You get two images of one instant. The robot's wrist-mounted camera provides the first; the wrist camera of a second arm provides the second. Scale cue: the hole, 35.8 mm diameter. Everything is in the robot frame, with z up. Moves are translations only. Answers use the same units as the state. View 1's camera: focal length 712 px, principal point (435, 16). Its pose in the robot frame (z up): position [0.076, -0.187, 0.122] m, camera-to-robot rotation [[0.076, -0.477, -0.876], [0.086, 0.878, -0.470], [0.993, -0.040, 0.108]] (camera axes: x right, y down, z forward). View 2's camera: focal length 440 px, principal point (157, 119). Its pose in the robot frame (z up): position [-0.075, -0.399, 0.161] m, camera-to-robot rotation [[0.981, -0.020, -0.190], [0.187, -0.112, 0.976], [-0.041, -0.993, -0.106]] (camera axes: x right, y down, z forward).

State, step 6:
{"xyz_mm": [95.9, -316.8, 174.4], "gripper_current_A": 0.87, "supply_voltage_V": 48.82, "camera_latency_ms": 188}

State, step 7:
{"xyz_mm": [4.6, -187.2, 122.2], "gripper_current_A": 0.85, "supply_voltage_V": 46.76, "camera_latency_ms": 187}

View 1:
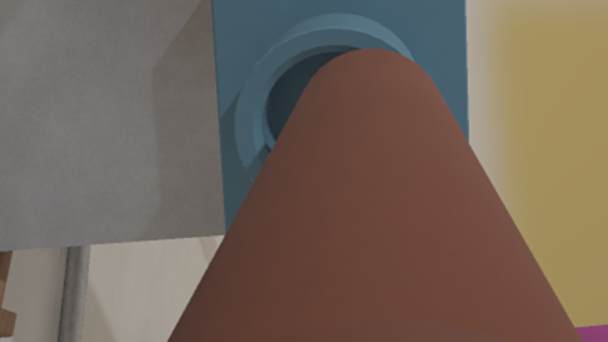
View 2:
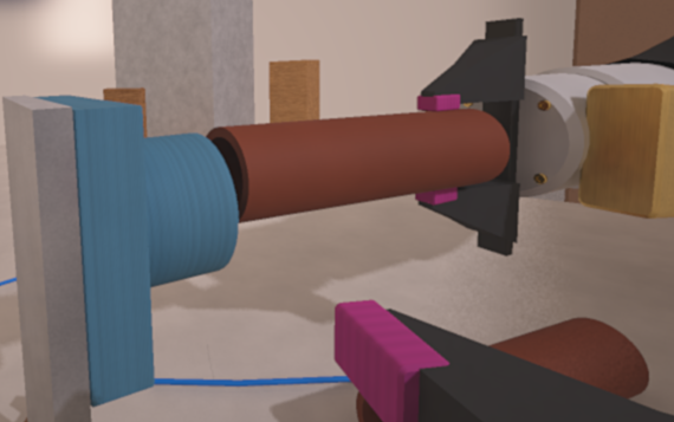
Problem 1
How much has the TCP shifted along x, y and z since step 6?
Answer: [-91.3, 129.6, -52.2]
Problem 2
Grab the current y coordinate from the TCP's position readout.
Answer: -187.2 mm
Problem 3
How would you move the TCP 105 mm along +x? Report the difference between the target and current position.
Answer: [105.0, 0.0, 0.0]
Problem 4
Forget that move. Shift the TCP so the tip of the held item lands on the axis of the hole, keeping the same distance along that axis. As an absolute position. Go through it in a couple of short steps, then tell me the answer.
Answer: Now at [4.6, -187.2, 122.2]
Move by [-1.4, 2.0, -8.6]
x: 4.6 - 1.4 = 3.2
y: -187.2 + 2.0 = -185.2
z: 122.2 - 8.6 = 113.6
Final answer: [3.2, -185.2, 113.6]
